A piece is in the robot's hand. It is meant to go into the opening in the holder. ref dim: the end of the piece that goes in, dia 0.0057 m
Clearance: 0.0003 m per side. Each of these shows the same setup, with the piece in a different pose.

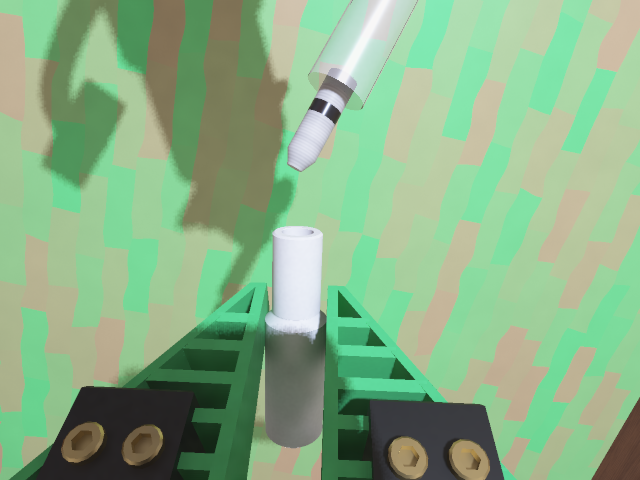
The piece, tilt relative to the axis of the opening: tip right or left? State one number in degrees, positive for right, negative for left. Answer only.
-27
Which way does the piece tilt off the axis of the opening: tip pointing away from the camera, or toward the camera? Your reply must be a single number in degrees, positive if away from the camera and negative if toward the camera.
-15
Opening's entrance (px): (297, 231)
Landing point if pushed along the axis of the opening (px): (293, 235)
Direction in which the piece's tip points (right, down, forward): [-0.48, 0.88, -0.01]

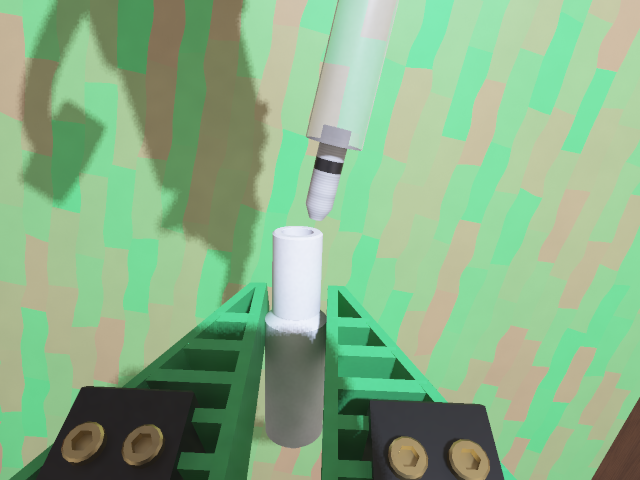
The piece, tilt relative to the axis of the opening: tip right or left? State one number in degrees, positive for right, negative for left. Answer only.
-11
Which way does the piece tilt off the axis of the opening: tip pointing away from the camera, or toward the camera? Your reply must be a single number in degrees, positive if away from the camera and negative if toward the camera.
3
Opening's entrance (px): (297, 231)
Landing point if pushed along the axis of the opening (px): (315, 225)
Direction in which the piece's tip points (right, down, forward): [-0.23, 0.92, 0.30]

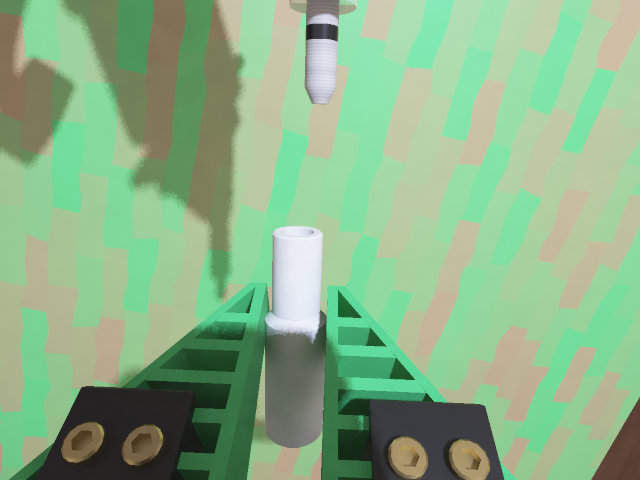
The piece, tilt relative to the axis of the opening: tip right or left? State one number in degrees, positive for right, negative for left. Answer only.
0
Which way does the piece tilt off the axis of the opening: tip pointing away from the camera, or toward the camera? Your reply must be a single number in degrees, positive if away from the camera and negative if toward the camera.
0
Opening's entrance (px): (297, 231)
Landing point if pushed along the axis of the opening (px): (315, 232)
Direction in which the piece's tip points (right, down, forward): [-0.03, 0.96, 0.27]

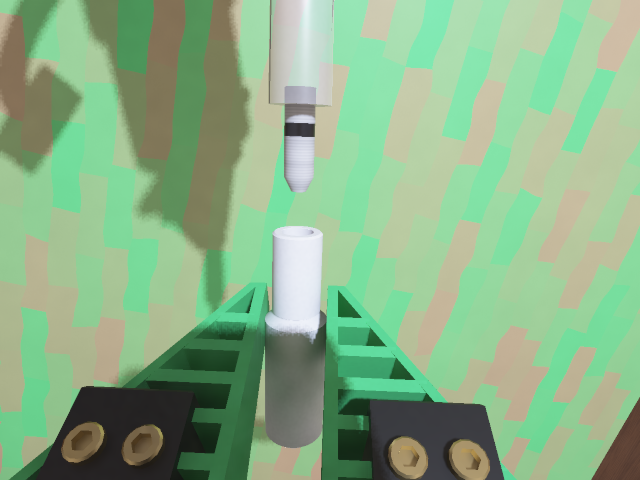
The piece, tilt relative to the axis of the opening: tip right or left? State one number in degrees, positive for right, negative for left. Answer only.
0
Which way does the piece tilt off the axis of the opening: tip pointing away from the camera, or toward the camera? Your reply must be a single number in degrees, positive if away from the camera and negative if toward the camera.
0
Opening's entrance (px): (297, 231)
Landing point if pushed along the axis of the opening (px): (297, 231)
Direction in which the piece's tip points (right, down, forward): [-0.03, 0.96, 0.27]

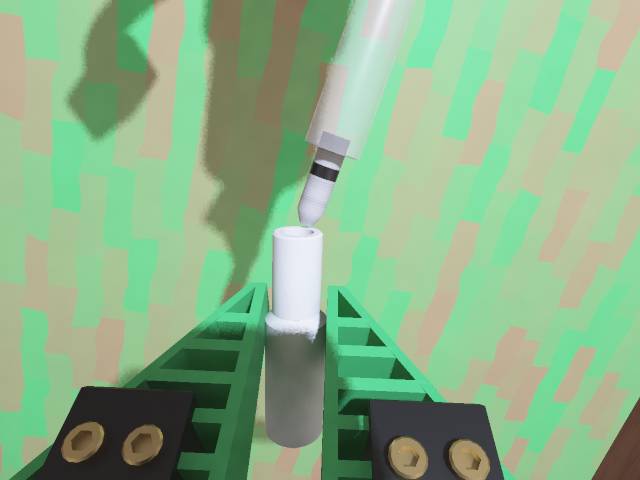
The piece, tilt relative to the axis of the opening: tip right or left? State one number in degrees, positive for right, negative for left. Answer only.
-18
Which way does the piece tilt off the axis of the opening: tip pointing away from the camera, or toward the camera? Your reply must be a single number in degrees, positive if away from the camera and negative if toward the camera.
0
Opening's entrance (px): (297, 231)
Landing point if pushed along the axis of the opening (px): (306, 226)
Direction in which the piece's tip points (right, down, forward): [-0.33, 0.91, 0.24]

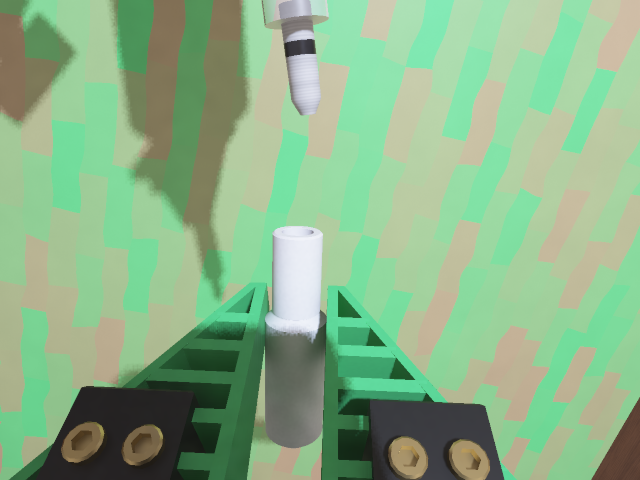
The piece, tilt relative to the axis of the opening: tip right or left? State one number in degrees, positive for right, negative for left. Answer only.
9
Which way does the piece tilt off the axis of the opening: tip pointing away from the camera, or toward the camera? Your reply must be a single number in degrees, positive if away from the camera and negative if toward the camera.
3
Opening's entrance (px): (297, 231)
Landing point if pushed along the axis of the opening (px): (305, 227)
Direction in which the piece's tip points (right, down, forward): [0.12, 0.94, 0.33]

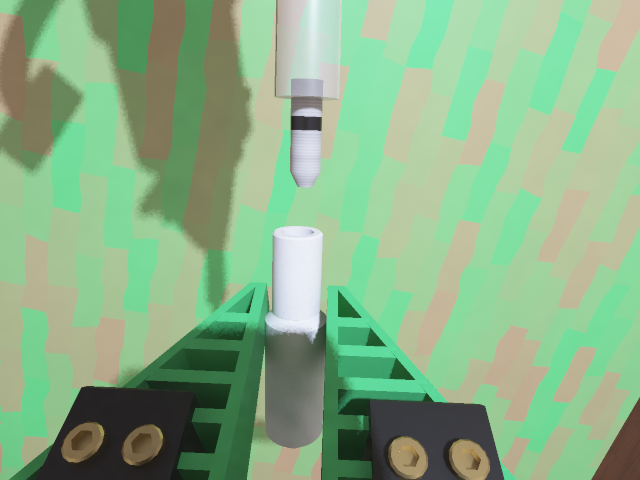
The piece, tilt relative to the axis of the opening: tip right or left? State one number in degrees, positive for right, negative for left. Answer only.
0
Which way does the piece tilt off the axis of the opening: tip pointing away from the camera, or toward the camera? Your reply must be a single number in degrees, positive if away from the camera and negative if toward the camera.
0
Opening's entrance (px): (297, 231)
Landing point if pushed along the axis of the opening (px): (303, 233)
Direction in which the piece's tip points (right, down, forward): [-0.03, 0.96, 0.27]

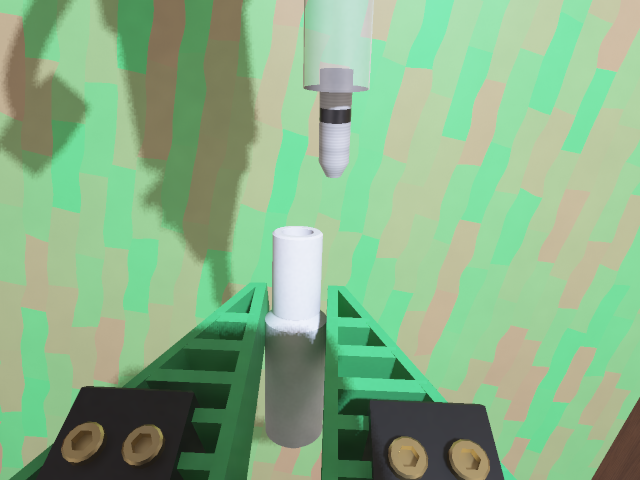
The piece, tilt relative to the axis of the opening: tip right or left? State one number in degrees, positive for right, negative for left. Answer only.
1
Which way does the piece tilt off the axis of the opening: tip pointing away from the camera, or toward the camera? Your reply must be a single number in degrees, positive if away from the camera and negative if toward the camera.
11
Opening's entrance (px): (297, 231)
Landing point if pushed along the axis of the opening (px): (330, 232)
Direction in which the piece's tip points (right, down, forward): [-0.02, 0.89, 0.46]
